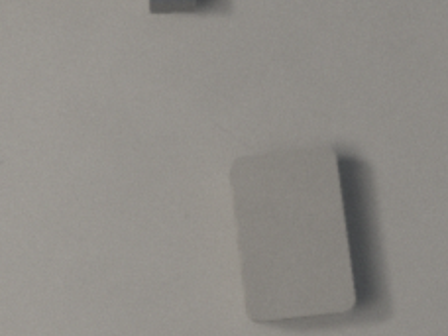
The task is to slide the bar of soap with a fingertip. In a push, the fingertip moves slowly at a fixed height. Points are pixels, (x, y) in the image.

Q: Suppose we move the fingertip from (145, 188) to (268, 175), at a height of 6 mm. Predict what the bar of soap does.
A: It slides, and turns clockwise by about 35° (seen from above).
